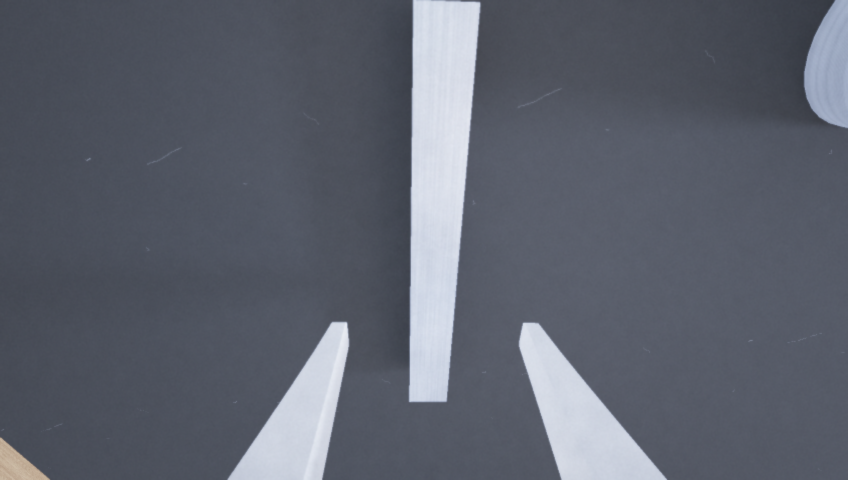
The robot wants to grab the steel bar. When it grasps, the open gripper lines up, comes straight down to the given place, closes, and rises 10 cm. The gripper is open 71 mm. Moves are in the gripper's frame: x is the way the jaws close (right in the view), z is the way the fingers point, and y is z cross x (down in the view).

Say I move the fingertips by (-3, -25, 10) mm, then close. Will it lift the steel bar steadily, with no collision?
No

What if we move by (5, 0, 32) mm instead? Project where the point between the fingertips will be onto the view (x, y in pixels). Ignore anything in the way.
(443, 286)

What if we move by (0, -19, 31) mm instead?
(433, 254)
